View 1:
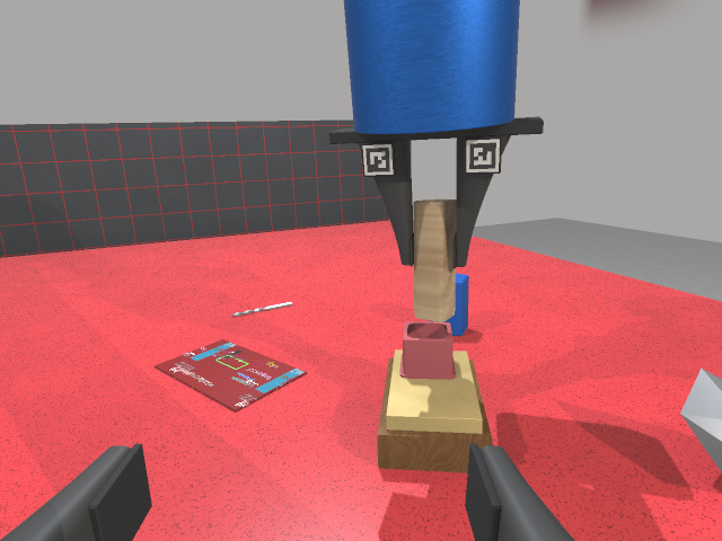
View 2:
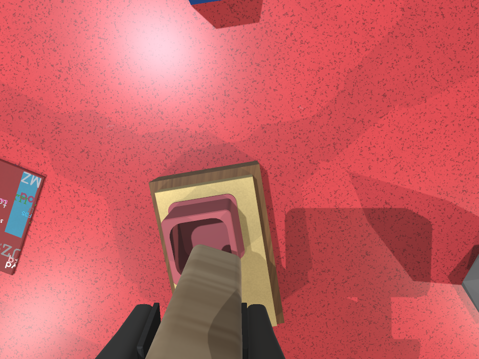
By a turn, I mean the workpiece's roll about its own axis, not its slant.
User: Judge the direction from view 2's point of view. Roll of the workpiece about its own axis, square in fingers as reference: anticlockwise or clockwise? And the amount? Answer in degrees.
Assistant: clockwise, 18°
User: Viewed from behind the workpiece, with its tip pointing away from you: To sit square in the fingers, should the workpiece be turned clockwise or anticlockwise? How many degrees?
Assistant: anticlockwise, 18°
